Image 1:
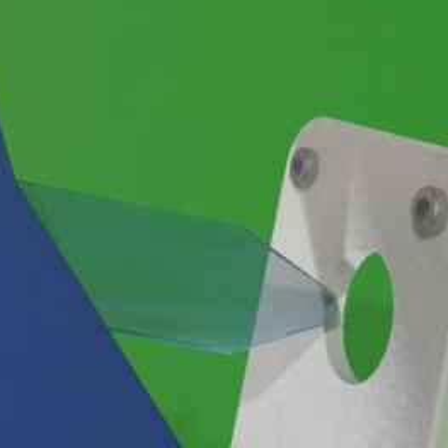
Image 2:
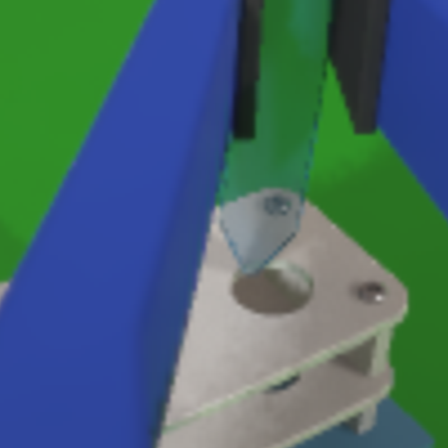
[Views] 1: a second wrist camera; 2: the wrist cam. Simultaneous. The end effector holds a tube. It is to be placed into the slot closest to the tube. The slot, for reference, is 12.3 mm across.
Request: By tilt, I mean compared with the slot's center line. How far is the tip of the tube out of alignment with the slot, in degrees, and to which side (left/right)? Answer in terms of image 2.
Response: 3 degrees, left
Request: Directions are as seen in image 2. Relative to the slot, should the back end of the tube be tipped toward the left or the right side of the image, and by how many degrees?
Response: Toward the left side, 3 degrees
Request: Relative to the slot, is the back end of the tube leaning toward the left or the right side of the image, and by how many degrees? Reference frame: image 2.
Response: Toward the right side, 3 degrees
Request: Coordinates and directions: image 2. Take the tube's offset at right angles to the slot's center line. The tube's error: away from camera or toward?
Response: Away from the camera.
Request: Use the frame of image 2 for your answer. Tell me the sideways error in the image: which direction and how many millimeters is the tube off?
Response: Left, 3.3 mm
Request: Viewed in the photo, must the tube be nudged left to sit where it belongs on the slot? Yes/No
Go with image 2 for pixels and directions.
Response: No
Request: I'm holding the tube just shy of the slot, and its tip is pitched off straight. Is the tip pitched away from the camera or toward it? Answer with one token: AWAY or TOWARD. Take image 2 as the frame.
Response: AWAY
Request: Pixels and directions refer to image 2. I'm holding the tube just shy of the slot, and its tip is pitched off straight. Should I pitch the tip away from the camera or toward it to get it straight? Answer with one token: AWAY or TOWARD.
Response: TOWARD
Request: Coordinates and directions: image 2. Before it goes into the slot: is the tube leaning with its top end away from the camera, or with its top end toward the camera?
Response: toward
